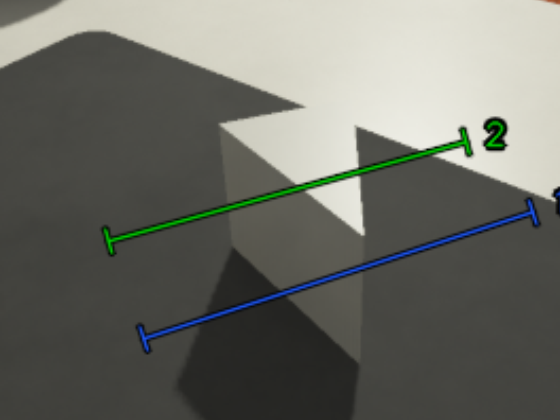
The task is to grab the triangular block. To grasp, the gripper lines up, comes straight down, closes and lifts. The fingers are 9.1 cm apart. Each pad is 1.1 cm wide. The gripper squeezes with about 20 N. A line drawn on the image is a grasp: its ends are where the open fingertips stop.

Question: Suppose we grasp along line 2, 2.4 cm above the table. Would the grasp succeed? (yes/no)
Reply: yes
